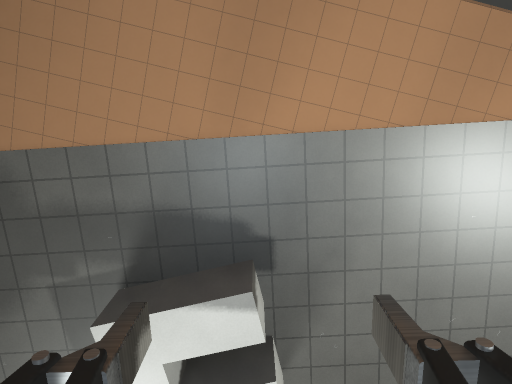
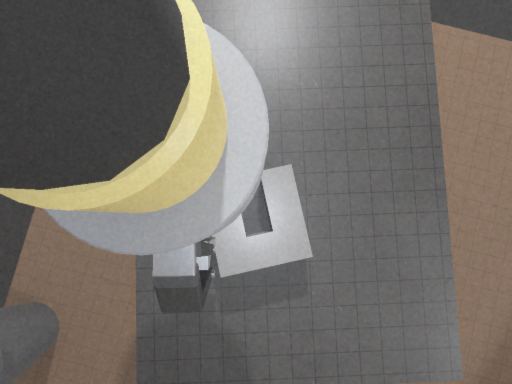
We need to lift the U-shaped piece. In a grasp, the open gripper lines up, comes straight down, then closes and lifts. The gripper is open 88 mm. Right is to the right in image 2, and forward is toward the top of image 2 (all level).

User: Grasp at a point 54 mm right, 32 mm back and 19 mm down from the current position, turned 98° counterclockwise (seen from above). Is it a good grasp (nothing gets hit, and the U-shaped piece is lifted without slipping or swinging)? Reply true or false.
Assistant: false
